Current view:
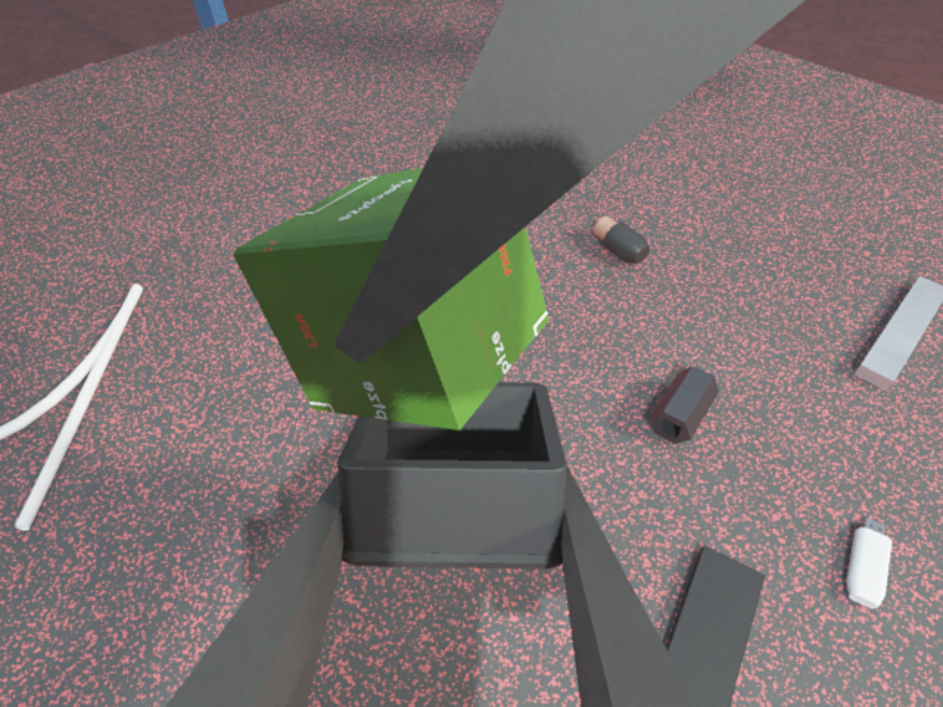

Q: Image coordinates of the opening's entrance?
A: (456, 418)

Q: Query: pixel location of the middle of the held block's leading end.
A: (434, 367)

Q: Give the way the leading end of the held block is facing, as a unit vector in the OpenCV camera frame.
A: [0.28, 0.83, 0.48]

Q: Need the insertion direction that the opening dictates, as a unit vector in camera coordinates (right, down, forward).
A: [-0.01, 0.94, 0.35]

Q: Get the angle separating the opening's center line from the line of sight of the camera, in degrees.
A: 64°

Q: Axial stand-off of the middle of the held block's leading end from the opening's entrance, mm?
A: 18.0 mm

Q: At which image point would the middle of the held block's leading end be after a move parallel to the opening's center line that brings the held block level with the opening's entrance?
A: (435, 428)

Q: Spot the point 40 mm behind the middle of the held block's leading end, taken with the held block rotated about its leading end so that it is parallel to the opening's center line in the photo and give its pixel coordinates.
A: (431, 210)

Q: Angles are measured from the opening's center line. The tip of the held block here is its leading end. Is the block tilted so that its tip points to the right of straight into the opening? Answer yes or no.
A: yes

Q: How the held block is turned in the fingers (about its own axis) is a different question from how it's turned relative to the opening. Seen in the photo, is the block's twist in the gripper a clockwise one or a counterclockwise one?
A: It's a clockwise twist.

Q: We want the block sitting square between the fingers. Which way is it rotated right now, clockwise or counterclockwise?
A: Right now it's rotated clockwise, by 22°.

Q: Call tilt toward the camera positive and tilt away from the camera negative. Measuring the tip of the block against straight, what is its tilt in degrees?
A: -9°

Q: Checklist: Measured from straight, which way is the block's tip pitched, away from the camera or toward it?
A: The tip is pitched 9° away from the camera.

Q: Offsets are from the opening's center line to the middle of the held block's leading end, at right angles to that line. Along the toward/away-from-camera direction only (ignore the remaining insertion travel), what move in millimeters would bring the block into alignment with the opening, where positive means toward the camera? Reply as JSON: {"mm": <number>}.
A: {"mm": -6.4}

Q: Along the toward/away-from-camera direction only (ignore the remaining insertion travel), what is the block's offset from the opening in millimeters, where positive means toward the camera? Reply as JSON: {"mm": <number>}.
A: {"mm": 6.4}

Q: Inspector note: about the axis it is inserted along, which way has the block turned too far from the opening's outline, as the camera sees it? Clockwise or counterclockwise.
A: clockwise

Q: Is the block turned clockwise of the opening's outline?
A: Yes.

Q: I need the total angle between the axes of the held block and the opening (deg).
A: 19°
